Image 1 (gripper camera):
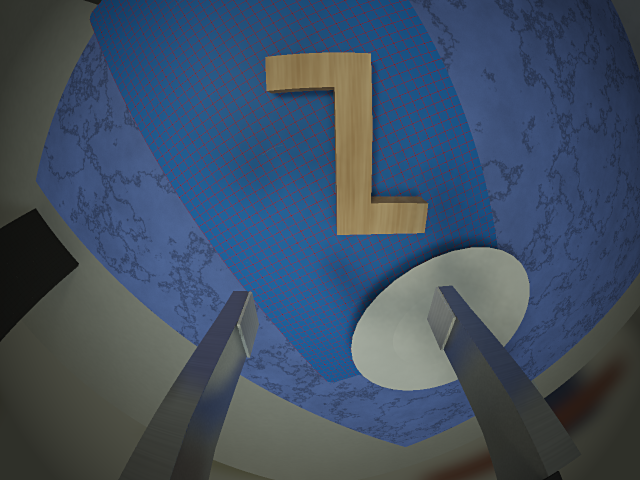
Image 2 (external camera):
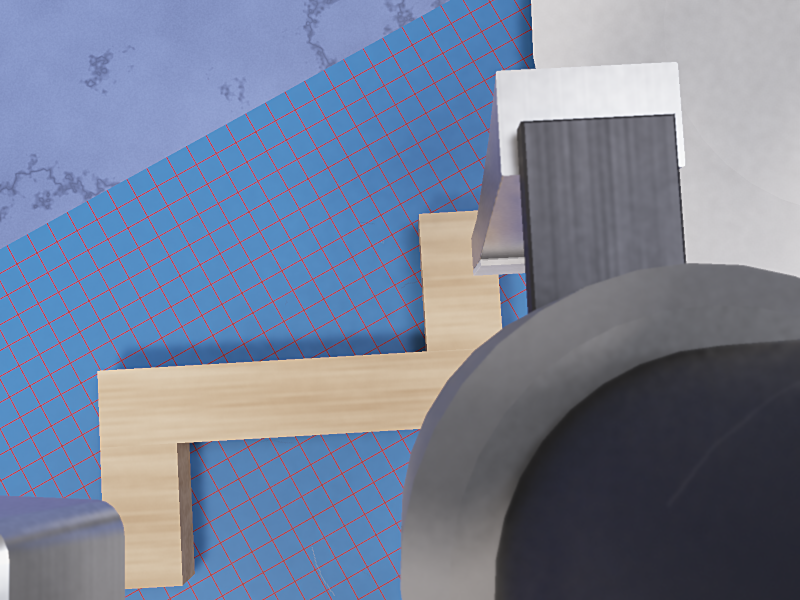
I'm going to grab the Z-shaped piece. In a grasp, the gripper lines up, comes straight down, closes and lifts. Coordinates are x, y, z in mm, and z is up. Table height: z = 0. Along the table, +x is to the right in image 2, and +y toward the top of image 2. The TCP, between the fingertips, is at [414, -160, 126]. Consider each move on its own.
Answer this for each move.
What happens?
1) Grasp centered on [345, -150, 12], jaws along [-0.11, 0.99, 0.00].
It's held firmly, and lifts cleanly.
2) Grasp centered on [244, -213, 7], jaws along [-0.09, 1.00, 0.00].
The fingers miss it, and close on air.
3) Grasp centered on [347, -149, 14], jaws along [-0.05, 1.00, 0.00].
It's held firmly, and lifts cleanly.
